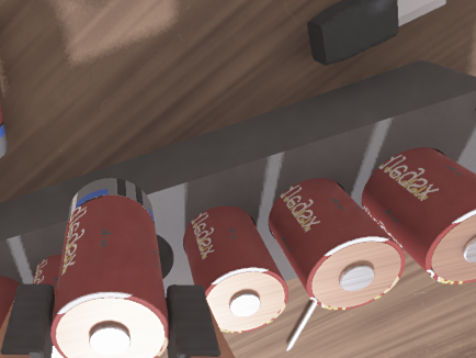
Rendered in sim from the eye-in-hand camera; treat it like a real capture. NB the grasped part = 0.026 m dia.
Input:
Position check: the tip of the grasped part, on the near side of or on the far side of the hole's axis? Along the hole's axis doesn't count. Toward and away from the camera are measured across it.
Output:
Near side
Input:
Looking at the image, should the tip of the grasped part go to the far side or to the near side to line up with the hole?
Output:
Far side
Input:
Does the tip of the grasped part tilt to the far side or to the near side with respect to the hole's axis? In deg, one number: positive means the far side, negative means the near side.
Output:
-2
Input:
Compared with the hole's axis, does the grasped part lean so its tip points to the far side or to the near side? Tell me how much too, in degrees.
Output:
Near side, 2 degrees
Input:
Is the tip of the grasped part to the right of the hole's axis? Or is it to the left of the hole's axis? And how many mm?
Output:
Left, 9.1 mm
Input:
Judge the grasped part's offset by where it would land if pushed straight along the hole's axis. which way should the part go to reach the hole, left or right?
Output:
right
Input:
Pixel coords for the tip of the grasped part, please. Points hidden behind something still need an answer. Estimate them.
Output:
[110, 216]
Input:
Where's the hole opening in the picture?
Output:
[139, 261]
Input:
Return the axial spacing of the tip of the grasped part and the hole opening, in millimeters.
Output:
19.0 mm
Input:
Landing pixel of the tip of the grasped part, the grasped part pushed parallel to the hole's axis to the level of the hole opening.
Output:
[110, 190]
